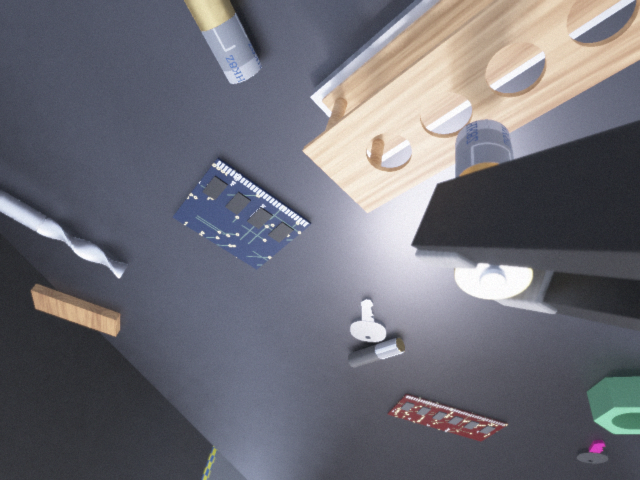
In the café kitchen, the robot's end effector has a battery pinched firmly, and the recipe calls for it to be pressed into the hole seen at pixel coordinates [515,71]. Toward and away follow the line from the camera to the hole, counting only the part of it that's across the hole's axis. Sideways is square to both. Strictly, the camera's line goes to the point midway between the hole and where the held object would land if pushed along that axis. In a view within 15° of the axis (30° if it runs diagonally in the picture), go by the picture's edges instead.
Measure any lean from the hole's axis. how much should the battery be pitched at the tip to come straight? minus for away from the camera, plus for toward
+2°

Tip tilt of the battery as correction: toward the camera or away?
As correction, the tip should be tilted 2° toward the camera.

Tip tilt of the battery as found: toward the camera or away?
As found, the tip is tilted 2° away from the camera.

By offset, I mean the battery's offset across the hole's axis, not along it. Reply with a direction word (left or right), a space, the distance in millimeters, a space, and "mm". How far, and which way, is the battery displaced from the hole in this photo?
left 11.4 mm

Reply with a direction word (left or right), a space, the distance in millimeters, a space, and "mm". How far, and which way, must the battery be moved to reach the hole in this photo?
right 11.4 mm

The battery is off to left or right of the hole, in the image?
Left

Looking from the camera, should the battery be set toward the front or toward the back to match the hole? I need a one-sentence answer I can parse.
It should be set toward the front.

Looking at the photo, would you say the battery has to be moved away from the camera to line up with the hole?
No

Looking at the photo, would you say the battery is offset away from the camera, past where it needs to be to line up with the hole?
Yes
